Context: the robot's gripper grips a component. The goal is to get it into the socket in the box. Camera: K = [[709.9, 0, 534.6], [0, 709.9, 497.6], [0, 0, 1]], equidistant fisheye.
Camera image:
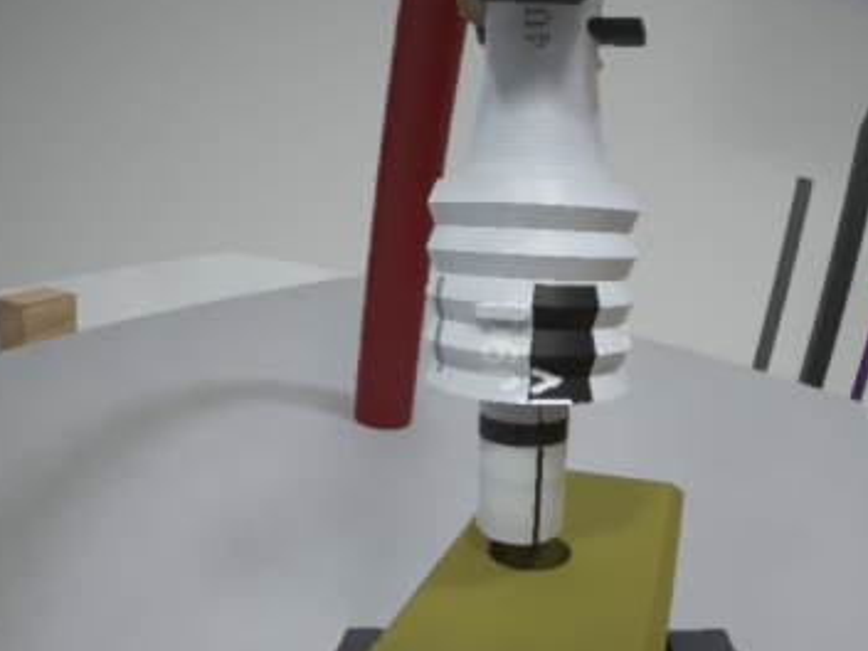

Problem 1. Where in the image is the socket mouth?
(529,550)
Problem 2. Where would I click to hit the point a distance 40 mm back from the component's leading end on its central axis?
(541,53)
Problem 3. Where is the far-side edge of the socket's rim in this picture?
(530,532)
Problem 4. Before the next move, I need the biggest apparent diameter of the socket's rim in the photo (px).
83 px
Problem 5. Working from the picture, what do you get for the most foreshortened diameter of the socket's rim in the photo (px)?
38 px
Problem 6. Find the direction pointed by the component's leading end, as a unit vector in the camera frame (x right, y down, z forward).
[-0.05, 0.92, 0.39]
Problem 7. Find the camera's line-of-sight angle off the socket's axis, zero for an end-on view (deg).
63°
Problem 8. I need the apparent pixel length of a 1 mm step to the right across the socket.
10.8
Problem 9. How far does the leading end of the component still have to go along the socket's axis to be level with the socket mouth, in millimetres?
3.1 mm
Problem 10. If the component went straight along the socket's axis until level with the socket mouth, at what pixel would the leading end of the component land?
(518,557)
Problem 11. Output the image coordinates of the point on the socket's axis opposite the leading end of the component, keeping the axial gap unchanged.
(531,520)
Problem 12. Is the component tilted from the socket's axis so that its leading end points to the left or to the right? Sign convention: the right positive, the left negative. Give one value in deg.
0
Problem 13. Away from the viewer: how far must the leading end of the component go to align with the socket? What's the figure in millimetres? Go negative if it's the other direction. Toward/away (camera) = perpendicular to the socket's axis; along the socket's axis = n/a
1.4
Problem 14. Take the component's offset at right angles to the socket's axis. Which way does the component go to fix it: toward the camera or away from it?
Away from the camera, 1.4 mm.
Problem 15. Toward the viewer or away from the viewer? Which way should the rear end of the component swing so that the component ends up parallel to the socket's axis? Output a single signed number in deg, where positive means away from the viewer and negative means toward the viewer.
0
